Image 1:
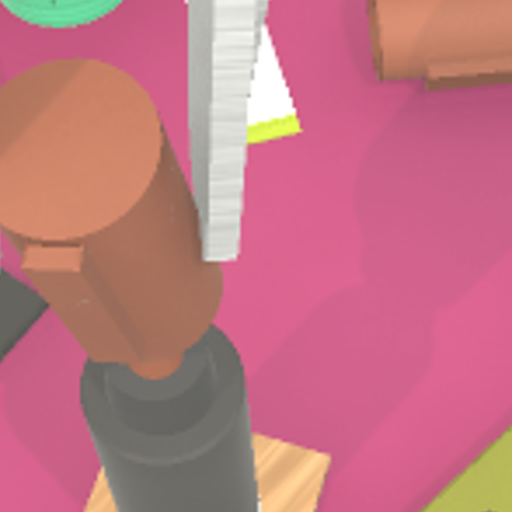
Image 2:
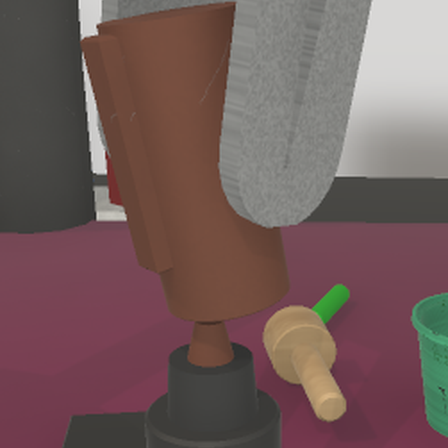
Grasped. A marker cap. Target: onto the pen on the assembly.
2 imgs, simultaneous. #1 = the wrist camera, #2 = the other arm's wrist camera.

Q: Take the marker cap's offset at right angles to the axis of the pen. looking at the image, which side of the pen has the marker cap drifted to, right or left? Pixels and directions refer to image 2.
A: right
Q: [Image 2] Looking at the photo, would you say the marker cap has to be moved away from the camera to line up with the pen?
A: No
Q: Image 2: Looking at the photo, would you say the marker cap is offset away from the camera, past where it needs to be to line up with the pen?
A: Yes
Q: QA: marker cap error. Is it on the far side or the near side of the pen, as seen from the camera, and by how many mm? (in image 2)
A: Far side, 2.9 mm
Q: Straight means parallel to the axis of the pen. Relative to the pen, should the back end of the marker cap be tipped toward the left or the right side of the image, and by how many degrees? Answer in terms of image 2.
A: Toward the right side, 10 degrees
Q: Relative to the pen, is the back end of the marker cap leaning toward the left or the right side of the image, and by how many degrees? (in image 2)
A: Toward the left side, 10 degrees
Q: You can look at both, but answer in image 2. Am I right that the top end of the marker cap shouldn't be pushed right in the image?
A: No
